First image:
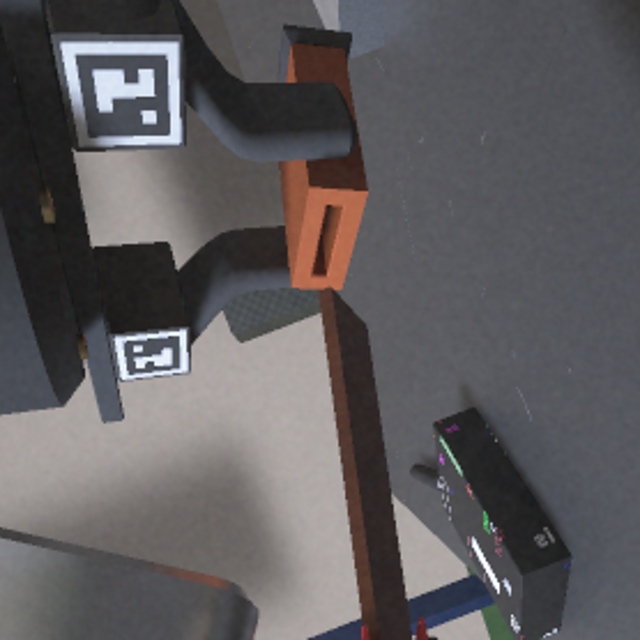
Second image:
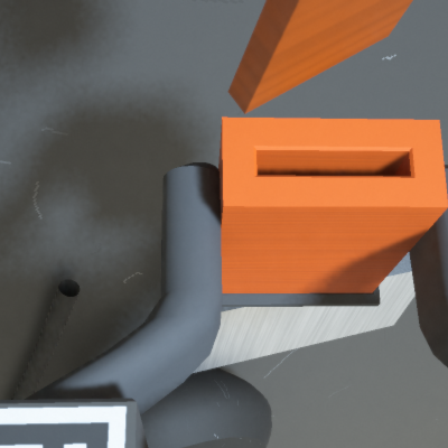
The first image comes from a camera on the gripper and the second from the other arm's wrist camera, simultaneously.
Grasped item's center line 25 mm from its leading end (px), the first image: (362, 443)
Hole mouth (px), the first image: (327, 243)
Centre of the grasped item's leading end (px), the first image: (344, 308)
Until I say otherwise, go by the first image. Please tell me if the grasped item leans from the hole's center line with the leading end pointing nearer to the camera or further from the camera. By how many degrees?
Nearer, 11 degrees
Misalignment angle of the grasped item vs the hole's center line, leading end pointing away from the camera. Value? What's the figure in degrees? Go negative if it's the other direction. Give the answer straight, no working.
-11
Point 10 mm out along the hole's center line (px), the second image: (352, 120)
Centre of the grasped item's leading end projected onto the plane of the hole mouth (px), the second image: (284, 162)
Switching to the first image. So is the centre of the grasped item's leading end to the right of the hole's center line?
Yes
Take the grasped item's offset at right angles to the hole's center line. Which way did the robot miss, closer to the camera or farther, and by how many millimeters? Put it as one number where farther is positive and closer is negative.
-5 mm
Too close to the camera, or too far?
Too close.
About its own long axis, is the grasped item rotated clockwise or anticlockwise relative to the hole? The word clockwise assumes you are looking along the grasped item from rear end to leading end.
Anticlockwise
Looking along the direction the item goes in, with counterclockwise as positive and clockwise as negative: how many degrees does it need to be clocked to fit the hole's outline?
-35°
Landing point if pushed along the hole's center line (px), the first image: (331, 220)
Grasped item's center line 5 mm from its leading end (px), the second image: (331, 28)
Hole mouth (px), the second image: (334, 161)
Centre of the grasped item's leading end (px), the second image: (311, 63)
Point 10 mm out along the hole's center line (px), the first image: (332, 284)
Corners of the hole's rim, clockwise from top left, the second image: (256, 148), (409, 149), (412, 175), (257, 174)
